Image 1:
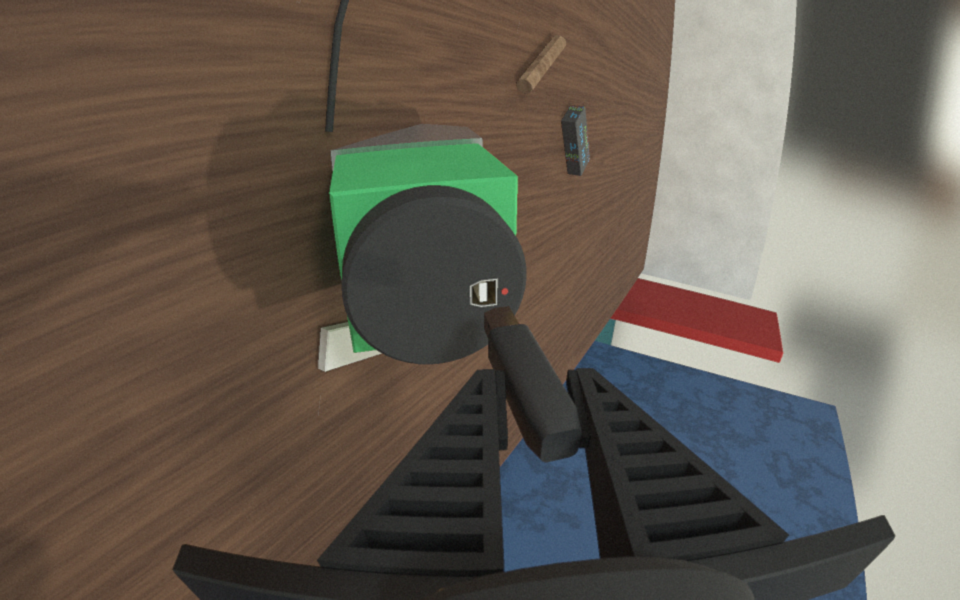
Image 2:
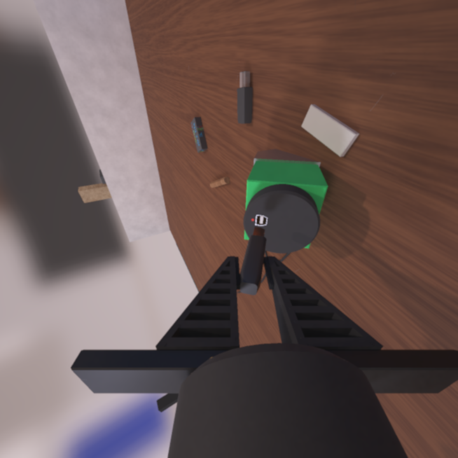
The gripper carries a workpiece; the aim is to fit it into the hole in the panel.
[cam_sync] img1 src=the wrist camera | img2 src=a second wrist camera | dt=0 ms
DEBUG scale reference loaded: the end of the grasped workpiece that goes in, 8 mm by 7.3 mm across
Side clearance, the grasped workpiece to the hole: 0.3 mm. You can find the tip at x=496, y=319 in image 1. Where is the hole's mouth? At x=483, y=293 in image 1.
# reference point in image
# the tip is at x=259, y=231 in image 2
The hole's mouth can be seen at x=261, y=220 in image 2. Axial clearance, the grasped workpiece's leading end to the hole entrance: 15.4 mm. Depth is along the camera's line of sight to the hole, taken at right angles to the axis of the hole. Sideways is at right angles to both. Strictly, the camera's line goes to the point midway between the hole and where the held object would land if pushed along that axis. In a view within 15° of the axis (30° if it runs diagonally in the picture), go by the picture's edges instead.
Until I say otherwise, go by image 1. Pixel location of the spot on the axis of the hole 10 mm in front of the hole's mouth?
x=491, y=309
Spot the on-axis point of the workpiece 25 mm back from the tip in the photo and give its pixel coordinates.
x=522, y=371
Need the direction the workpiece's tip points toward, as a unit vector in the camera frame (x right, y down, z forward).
[-0.24, -0.48, 0.84]
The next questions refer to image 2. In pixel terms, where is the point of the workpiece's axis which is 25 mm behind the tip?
x=255, y=254
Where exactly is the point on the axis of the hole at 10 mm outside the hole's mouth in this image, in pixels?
x=260, y=227
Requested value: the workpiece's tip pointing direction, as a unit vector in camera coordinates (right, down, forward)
[0.24, -0.55, 0.80]
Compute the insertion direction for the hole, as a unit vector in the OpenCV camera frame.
[0.24, -0.55, 0.80]
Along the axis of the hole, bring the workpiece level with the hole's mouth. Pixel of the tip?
x=261, y=220
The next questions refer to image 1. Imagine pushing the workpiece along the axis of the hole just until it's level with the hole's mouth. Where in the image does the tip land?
x=483, y=293
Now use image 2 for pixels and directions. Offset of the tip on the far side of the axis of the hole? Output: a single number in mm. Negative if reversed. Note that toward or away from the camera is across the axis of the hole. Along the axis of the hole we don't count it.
0
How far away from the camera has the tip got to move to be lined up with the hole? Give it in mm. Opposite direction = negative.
0
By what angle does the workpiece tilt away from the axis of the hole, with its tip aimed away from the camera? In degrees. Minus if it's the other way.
0.0
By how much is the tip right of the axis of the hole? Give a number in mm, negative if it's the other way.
0
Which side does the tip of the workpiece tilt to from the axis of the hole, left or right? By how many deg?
0.0°
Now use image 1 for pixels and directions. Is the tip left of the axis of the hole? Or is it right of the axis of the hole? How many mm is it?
0 mm
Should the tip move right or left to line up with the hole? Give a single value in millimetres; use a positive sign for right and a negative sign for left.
0
